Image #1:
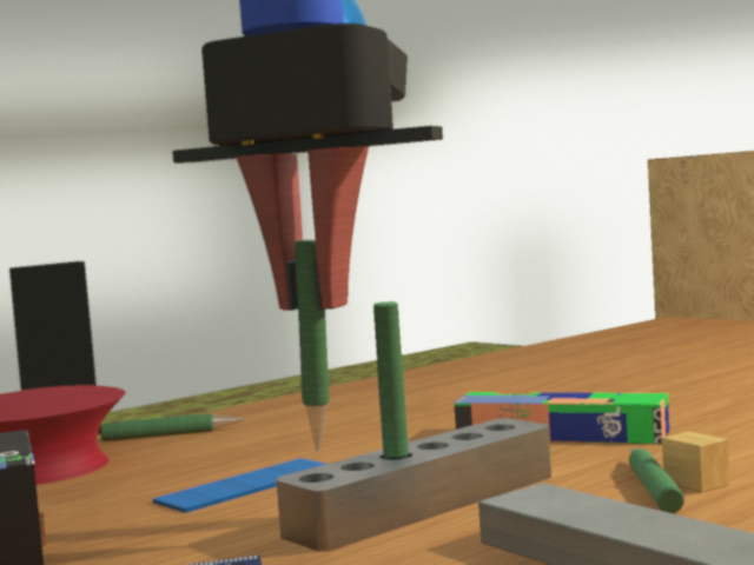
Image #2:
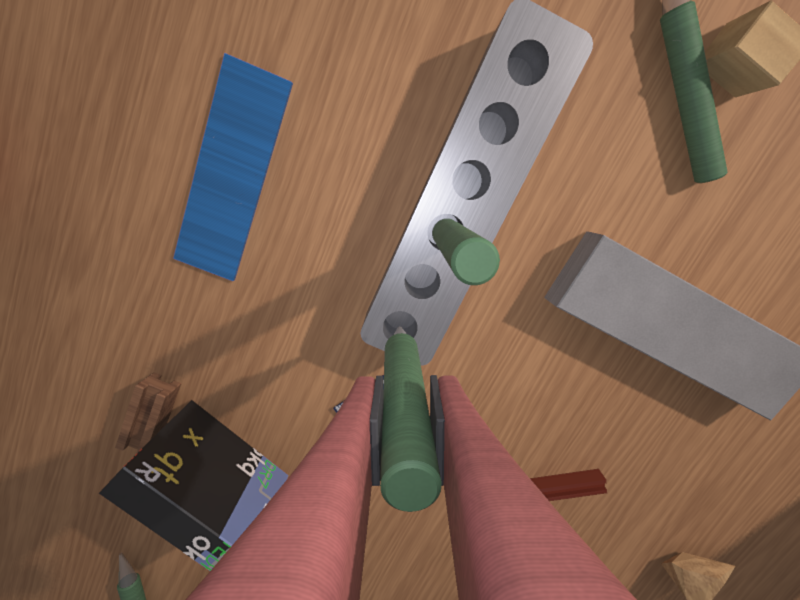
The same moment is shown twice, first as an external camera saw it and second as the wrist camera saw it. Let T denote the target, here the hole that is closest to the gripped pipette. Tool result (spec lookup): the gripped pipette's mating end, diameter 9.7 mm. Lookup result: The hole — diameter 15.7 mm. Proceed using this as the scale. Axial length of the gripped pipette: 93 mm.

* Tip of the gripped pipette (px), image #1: (317, 450)
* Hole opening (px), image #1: (316, 477)
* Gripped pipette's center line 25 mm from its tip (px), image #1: (315, 394)
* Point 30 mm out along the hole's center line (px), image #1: (310, 410)
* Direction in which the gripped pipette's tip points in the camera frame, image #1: [0.04, 0.99, 0.10]
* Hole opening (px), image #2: (400, 327)
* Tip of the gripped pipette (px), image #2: (399, 328)
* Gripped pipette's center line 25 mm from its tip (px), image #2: (401, 352)
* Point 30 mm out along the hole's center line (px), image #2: (399, 354)
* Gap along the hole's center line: 11.6 mm
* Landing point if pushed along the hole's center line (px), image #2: (400, 320)
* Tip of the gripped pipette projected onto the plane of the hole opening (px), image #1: (319, 475)
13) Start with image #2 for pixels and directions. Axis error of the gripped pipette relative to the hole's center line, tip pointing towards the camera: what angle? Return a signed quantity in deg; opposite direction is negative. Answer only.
0
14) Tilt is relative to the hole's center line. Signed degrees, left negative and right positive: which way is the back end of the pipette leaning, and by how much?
+2°
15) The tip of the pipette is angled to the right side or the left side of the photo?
It is angled to the left side.
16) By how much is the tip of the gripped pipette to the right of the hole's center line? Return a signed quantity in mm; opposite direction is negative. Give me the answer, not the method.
-0.2
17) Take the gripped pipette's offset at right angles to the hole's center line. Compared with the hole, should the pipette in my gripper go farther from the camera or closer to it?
It should go farther from the camera.
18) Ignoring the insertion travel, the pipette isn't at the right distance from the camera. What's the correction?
Move it farther from the camera.
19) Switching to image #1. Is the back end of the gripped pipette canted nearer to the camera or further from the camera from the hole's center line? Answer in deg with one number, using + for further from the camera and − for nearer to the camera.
-1
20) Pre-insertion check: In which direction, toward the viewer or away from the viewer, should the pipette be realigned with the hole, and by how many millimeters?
Toward the viewer, 3.2 mm
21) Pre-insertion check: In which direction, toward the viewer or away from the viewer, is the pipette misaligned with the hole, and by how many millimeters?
Away from the viewer, 3.2 mm
